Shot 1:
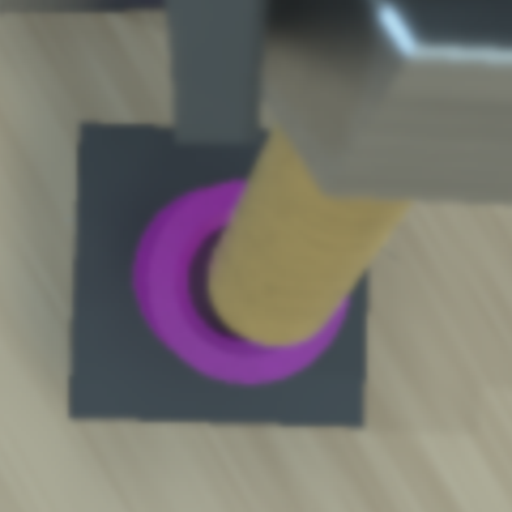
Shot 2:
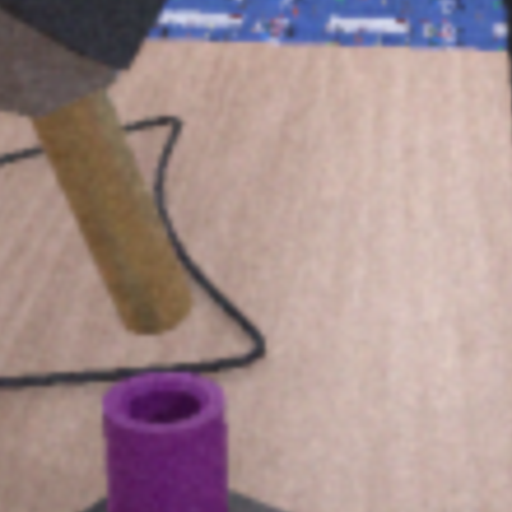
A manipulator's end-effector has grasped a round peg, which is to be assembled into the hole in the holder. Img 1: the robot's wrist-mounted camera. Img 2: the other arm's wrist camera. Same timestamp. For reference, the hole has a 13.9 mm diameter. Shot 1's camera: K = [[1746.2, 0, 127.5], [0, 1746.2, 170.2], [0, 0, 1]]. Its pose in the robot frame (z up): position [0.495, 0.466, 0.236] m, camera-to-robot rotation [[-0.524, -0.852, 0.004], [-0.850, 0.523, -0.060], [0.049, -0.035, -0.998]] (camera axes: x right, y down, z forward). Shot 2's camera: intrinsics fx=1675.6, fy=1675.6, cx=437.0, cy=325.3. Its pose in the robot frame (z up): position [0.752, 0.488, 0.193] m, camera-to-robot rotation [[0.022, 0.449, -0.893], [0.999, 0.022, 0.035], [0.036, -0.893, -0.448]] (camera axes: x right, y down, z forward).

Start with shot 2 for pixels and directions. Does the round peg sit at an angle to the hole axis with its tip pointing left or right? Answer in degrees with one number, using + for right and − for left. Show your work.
Tip at (160, 316)
50 mm back along its center line: (63, 92)
If it were straight, that would be at (148, 50)
The difference has a component of 85.8 px left
At about 6.15 px/mm, that's 85.8 / 6.15 = 14.0 mm
Its tail end leans asin(14.0 / 50) = 16° that way, so its tip points right
Final answer: 16
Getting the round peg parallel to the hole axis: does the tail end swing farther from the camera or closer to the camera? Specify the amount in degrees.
farther, 14 deg
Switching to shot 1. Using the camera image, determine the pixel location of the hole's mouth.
(249, 281)
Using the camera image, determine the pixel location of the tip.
(270, 287)
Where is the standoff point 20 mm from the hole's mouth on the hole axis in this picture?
(272, 287)
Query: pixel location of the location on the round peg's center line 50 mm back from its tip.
(393, 79)
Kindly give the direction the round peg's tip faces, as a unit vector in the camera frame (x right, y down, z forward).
[-0.12, 0.38, 0.92]
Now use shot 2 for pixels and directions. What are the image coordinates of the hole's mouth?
(164, 400)
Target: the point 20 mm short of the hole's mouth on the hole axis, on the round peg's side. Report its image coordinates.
(159, 304)
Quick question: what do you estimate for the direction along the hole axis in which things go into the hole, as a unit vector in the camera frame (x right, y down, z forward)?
[-0.04, 0.89, 0.45]
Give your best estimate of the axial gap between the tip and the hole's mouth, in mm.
17.6 mm
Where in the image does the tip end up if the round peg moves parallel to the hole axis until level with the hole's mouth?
(163, 400)
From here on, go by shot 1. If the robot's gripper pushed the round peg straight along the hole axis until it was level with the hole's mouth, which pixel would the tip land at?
(250, 282)
